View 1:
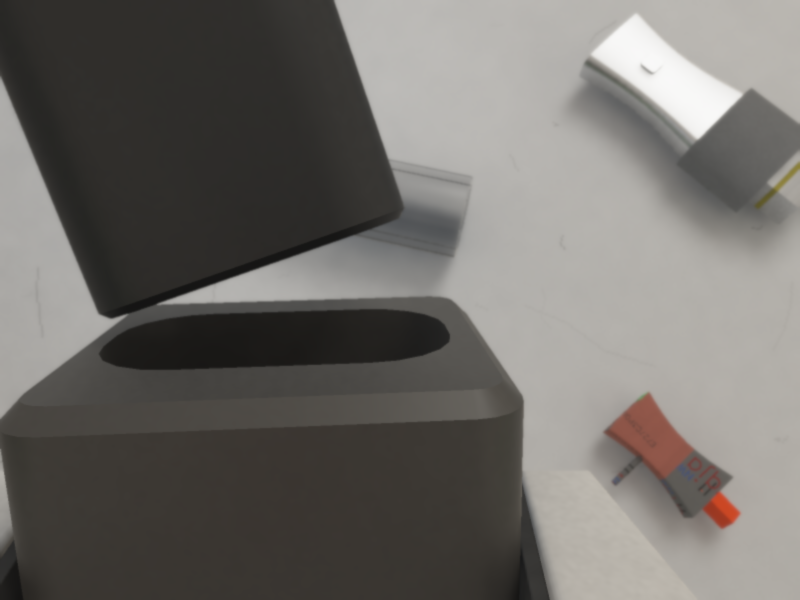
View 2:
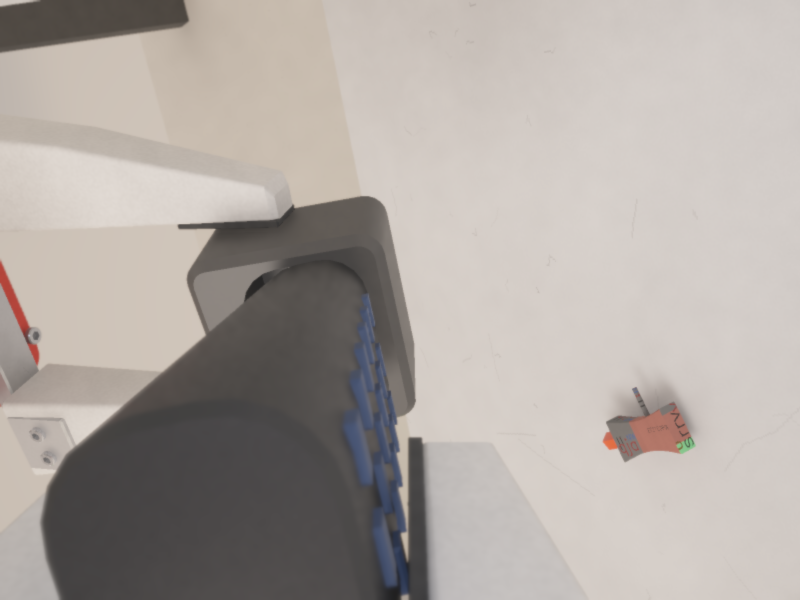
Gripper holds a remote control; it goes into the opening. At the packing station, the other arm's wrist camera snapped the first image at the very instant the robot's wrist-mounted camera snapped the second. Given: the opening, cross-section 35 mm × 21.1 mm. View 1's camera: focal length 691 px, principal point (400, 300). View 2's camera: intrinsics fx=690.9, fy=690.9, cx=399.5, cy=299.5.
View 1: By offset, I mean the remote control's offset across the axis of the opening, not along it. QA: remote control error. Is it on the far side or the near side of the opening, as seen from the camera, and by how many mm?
Far side, 5.1 mm

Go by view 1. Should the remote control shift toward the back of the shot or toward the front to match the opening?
Toward the front

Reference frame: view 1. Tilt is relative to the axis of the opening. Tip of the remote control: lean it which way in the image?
Left

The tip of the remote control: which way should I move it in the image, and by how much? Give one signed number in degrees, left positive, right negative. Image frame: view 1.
17°

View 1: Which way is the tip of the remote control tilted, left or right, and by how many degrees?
Right, 17 degrees

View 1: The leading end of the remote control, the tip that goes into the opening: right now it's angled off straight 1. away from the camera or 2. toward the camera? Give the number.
2

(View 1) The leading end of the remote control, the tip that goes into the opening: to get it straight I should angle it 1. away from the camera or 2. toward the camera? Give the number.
1

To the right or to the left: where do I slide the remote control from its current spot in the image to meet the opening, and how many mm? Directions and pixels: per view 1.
To the right, 1.8 mm
